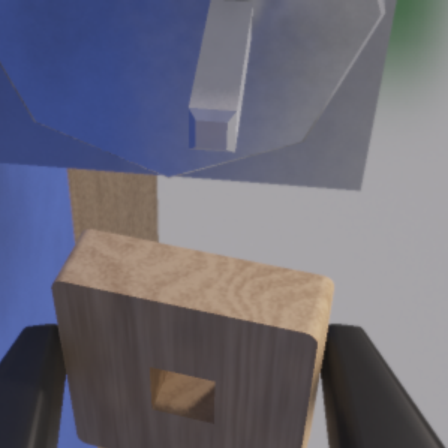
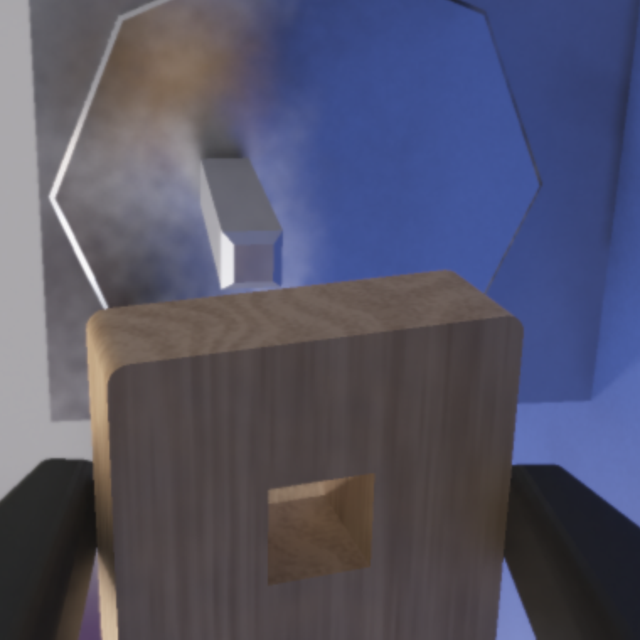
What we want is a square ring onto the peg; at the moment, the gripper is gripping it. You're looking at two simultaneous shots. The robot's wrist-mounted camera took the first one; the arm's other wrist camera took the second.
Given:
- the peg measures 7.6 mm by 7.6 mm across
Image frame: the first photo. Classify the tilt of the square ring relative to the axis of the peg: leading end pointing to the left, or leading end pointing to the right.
right
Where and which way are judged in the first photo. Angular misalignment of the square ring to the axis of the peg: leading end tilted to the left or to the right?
right
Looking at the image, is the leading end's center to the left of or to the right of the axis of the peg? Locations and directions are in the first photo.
right
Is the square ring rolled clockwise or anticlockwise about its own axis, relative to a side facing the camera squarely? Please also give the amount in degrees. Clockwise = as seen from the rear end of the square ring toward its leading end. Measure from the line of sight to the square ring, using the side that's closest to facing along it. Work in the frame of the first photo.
anticlockwise, 14.3°
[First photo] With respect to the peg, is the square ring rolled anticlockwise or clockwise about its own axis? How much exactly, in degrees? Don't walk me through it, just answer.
anticlockwise, 0.6°
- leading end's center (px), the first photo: [204, 341]
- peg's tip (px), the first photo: [211, 135]
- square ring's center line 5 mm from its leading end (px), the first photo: [192, 369]
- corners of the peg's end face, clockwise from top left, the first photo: [195, 120], [227, 122], [226, 149], [195, 147]
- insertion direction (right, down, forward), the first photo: [0.11, -0.78, 0.62]
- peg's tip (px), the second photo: [253, 263]
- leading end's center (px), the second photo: [278, 459]
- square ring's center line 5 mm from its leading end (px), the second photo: [299, 494]
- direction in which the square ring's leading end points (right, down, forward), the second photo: [-0.24, -0.28, 0.93]
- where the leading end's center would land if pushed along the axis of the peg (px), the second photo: [224, 263]
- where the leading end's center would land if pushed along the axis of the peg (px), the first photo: [233, 137]
